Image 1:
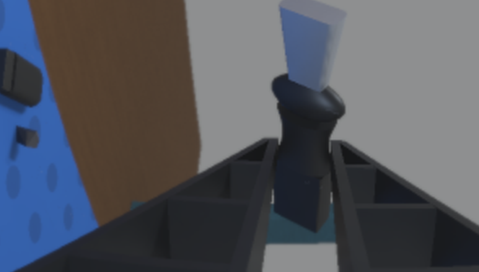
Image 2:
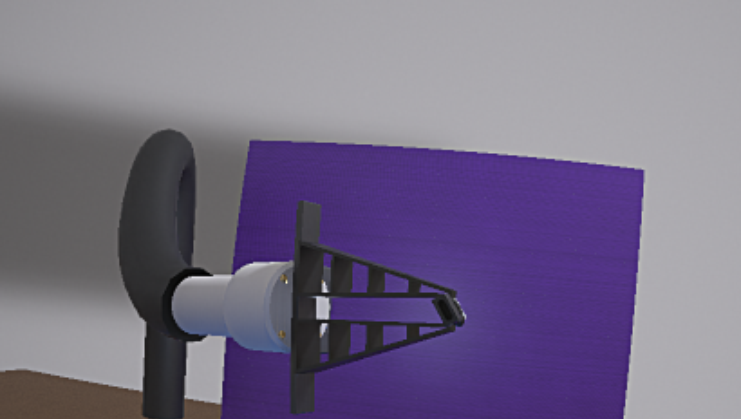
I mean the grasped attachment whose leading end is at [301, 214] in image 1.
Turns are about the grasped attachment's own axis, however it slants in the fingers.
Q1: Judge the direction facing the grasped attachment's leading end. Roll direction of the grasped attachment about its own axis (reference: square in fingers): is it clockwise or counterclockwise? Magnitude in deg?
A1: counterclockwise, 30 degrees
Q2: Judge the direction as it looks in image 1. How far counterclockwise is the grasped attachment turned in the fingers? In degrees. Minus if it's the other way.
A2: -30
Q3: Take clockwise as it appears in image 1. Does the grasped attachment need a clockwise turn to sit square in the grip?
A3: no
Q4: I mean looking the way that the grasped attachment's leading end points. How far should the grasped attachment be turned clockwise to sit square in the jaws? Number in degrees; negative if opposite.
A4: -30
